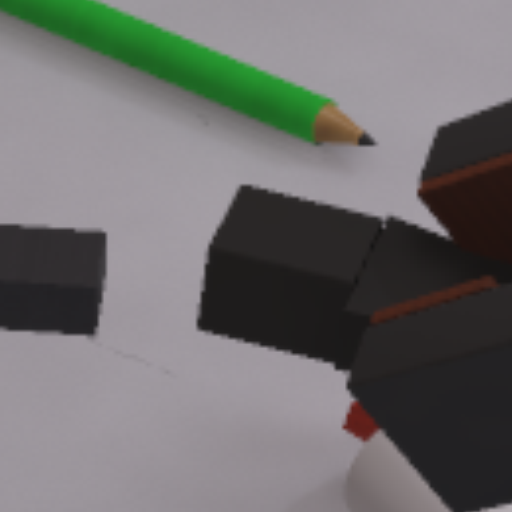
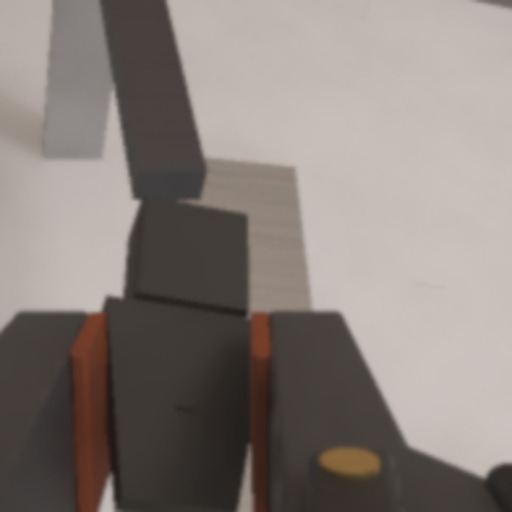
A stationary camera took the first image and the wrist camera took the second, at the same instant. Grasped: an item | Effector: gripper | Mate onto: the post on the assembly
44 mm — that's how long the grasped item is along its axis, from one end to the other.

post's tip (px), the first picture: (100, 283)
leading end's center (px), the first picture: (218, 256)
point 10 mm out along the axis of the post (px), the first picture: (188, 290)
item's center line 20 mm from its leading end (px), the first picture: (389, 298)
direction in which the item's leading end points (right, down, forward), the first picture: [-0.97, -0.25, 0.09]
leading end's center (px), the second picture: (187, 226)
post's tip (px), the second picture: (169, 185)
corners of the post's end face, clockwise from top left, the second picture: (137, 170), (207, 170), (200, 200), (132, 200)
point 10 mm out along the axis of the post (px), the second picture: (179, 233)
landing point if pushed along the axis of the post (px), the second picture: (173, 162)
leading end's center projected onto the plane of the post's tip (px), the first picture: (101, 247)
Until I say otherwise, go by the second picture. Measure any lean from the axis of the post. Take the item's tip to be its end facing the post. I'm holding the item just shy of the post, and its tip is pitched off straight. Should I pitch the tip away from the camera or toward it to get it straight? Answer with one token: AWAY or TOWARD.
AWAY
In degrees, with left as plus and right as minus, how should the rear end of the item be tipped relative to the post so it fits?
-11°
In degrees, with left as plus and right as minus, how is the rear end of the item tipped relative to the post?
+11°
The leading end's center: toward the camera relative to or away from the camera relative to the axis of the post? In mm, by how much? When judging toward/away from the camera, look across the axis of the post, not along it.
toward, 4.9 mm
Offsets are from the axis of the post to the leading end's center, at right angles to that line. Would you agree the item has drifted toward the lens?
Yes
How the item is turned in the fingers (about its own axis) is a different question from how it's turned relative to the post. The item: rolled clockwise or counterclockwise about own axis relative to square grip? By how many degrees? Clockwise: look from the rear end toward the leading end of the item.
clockwise, 17 degrees
